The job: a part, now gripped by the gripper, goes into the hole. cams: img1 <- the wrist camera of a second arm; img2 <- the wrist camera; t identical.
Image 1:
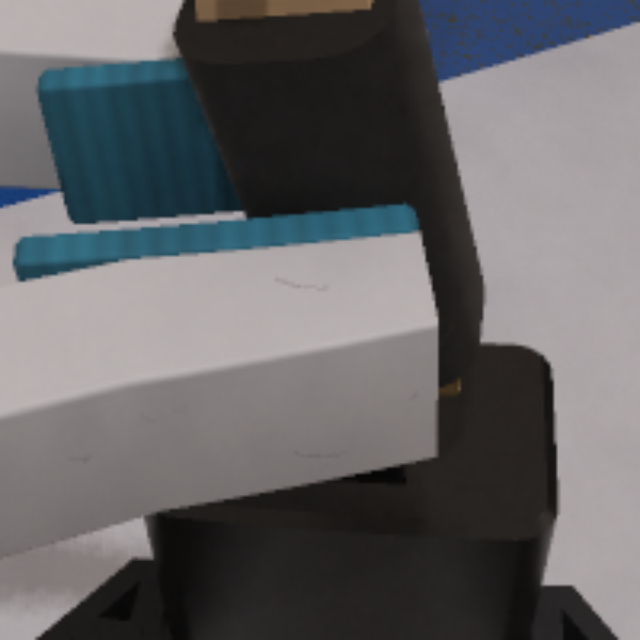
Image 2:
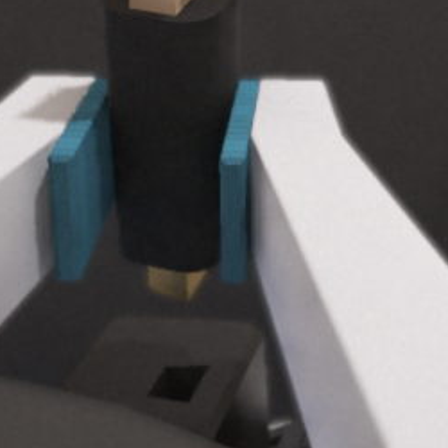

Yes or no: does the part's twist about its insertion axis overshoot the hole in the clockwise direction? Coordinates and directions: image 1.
Yes
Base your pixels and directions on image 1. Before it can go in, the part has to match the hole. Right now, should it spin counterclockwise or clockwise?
counterclockwise
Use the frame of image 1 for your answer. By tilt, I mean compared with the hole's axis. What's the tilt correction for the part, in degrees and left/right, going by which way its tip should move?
12° left
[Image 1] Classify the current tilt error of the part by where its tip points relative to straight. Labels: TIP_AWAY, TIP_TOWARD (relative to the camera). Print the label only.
TIP_AWAY
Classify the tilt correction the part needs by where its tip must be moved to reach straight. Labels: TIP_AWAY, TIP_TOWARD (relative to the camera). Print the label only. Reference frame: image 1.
TIP_TOWARD
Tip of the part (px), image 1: [412, 371]
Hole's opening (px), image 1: [356, 456]
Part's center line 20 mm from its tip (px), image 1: [355, 196]
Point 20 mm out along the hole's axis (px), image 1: [357, 287]
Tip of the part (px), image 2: [180, 280]
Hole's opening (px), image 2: [177, 382]
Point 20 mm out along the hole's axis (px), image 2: [164, 224]
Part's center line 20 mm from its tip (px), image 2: [176, 135]
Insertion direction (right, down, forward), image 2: [0.03, 0.95, 0.30]
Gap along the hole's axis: 11 mm
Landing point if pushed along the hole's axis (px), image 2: [187, 364]
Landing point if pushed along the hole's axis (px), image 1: [407, 458]
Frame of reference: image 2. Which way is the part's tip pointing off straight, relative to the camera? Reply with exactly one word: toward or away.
away
